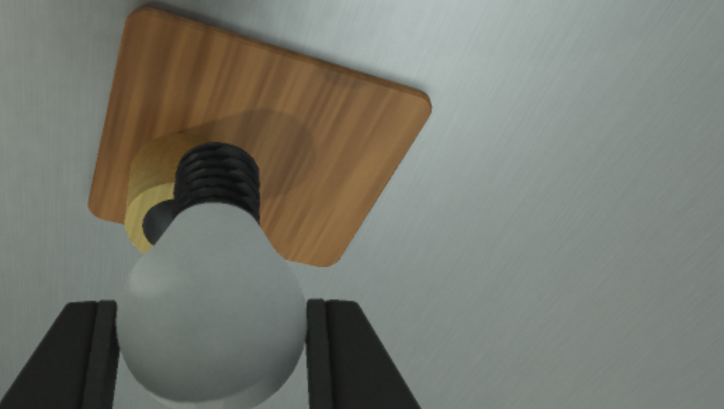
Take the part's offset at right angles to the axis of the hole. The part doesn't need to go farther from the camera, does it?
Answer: Yes, it does.

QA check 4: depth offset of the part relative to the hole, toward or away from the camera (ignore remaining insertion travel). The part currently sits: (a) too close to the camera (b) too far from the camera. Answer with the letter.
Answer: a

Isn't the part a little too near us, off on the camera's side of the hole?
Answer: Yes

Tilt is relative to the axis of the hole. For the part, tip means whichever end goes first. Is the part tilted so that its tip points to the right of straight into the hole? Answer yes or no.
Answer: yes

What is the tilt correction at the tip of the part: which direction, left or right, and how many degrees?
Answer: Left, 2°

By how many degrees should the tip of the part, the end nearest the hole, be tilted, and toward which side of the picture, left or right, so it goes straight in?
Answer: 2° to the left

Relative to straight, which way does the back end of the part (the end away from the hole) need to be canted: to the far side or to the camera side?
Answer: Camera side

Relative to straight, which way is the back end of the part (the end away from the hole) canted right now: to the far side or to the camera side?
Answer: Far side

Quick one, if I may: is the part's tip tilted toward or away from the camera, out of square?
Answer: Toward

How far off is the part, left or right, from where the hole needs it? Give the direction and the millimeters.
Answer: 6.2 mm right
